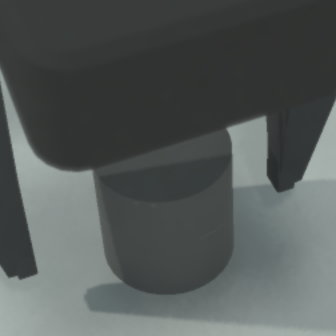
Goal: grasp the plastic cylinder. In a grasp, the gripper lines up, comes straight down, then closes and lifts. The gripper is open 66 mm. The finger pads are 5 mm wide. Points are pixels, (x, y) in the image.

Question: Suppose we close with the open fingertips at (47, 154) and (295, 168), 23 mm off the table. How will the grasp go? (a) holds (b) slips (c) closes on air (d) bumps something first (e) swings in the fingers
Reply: a
